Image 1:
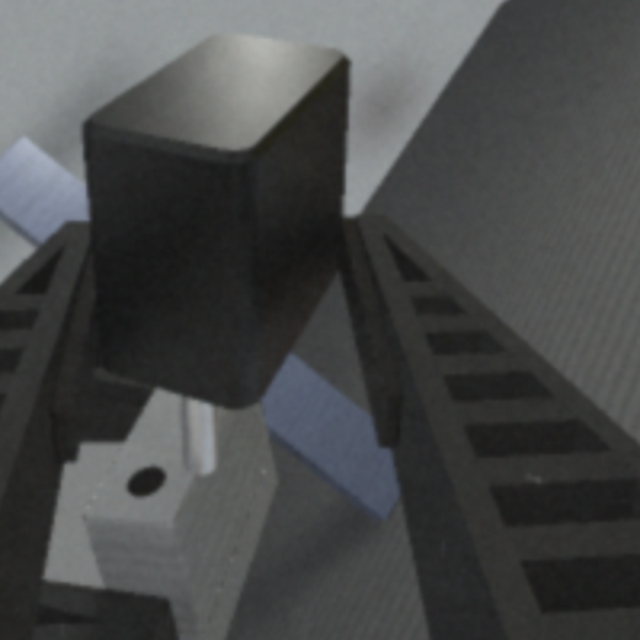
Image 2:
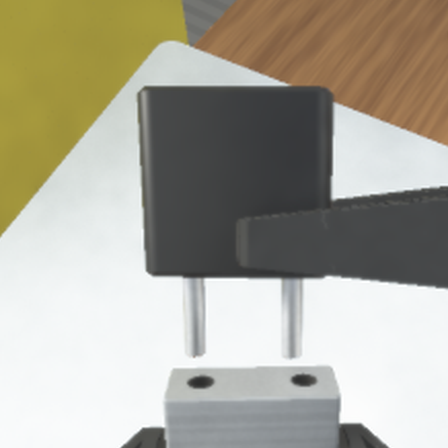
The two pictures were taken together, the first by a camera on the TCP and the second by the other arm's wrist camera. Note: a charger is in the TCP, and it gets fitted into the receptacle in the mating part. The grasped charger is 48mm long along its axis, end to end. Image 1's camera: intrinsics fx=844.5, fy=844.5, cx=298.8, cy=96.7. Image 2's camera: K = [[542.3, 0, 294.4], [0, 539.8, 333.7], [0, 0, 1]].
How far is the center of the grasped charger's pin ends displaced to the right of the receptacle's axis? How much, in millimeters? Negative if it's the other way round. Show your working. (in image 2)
Tip at (243, 356), receptacle at (252, 381)
Gap along the axis ≈ 1.2 mm
Pushed straight in, it lands at (243, 361)
Its miss has a component of 9.2 px to the left
Scale that way ≈ 5.23 px/mm
Offset = 9.2 / 5.23 = 1.8 mm
Final answer: -1.8

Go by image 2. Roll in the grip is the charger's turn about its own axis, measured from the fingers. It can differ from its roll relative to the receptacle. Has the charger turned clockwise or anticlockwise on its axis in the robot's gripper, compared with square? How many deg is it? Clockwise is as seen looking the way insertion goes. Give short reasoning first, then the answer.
Across its tip, its midline runs from (185, 355) to (301, 357)
Square in the fingers, that would run from (185, 361) to (296, 351)
So it's rolled about 26° clockwise
Final answer: clockwise, 26 degrees

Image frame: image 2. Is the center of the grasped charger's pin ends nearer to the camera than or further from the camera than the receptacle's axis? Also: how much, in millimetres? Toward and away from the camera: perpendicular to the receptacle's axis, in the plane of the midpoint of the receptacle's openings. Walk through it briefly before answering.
Image 2: tip at (243, 356), receptacle at (252, 381)
Image 1: tip at (233, 413), receptacle at (174, 427)
Let g be the gap along the axis, d the offset away from image 2's camera, and s the offset to the right in image 2
s ≈ -1.8 mm
In image 2 it looks 4.9 mm out along the axis: 0.88 g + 0.48 d = 4.9
In image 1 it looks 7.9 mm across the axis (right is positive): 0.85 d - 0.53 s = 7.9
Solving: g = 1.1 mm, d = 8.2 mm
Final answer: further, 8.2 mm

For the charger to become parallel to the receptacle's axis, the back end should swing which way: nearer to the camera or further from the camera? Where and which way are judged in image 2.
nearer

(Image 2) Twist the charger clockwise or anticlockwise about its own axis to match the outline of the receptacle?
anticlockwise
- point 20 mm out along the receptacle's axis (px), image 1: (141, 302)
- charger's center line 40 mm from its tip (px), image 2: (241, 144)
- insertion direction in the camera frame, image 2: [-0.02, 0.92, 0.40]
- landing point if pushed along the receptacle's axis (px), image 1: (234, 420)

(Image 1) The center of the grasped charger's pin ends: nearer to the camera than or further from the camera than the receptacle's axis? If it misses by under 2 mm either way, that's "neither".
nearer

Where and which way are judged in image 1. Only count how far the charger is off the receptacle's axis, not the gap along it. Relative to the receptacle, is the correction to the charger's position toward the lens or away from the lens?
Away from the lens
